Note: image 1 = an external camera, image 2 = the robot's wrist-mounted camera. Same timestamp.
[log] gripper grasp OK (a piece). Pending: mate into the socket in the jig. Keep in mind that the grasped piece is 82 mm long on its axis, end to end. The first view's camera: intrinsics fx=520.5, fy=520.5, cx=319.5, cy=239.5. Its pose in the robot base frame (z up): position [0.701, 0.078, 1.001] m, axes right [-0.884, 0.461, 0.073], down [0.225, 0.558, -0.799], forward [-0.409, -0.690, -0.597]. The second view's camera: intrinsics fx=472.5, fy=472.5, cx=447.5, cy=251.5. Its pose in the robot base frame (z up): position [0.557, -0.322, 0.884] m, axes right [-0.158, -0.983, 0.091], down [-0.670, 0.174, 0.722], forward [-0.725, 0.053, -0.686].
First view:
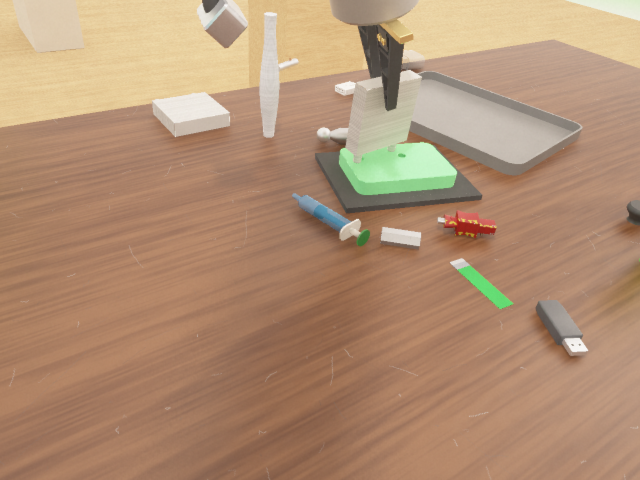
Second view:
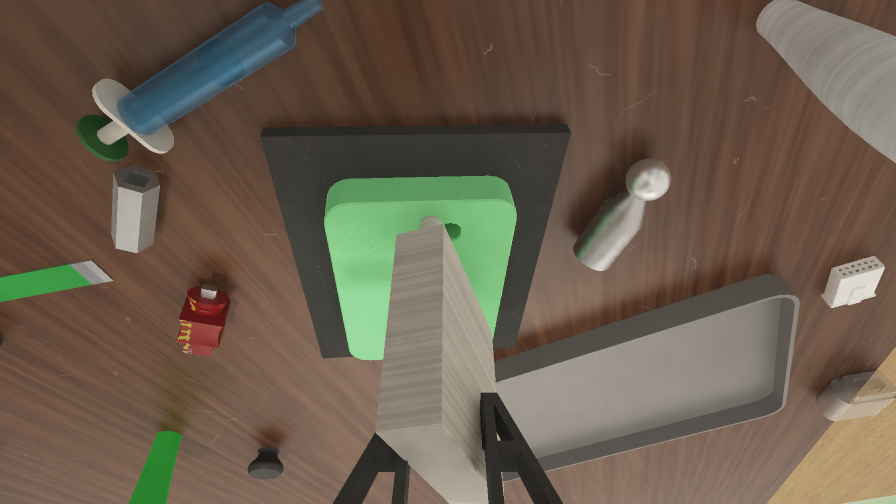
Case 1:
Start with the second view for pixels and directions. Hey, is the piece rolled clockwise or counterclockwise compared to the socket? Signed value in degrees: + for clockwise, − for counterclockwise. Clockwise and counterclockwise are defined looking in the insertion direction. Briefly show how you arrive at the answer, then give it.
Across its tip, its midline runs from (440, 264) to (459, 260)
Matched to the socket, that would run from (439, 262) to (459, 262)
So it's rolled about 20° counterclockwise
So: -20
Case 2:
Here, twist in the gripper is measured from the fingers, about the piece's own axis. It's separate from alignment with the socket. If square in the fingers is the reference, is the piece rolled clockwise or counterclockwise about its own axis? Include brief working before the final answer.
Across its tip, its midline runs from (440, 264) to (459, 260)
Square in the fingers, that would run from (439, 262) to (459, 262)
So it's rolled about 18° counterclockwise
So: counterclockwise
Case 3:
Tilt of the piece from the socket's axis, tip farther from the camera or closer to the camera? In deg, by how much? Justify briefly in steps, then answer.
If it were straight, the piece would be seen about 48° from end-on
It's seen about 48° from end-on
Its back end leans 48 - 48 = 0°
So: 0 degrees
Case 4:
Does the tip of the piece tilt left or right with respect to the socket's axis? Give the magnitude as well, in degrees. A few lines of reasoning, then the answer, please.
Tip at (449, 262)
50 mm back along its center line: (450, 373)
If it were straight, that would be at (463, 373)
The difference has a component of 13.6 px left
At about 3.0 px/mm, that's 13.6 / 3.0 = 4.5 mm
Its back end leans asin(4.5 / 50) = 5° that way, so its tip points right
So: 5 degrees right
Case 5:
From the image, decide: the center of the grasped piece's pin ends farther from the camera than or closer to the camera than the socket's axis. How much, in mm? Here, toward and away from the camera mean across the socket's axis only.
7.4 mm closer
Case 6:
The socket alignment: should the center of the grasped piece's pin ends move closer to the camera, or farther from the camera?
farther
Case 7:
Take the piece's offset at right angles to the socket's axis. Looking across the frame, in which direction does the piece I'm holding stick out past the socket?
To the right.
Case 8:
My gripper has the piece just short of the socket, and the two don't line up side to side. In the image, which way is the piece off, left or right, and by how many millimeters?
Right, 1.4 mm
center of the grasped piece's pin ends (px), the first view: (374, 155)
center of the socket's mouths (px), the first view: (381, 156)
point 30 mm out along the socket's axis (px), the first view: (385, 129)
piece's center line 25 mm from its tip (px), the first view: (378, 134)
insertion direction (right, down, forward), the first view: [-0.07, 0.80, 0.60]
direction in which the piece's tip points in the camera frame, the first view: [-0.10, 0.74, 0.66]
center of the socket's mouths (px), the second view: (447, 272)
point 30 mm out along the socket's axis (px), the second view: (454, 331)
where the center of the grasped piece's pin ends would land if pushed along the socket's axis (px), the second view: (449, 259)
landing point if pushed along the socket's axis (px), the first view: (374, 157)
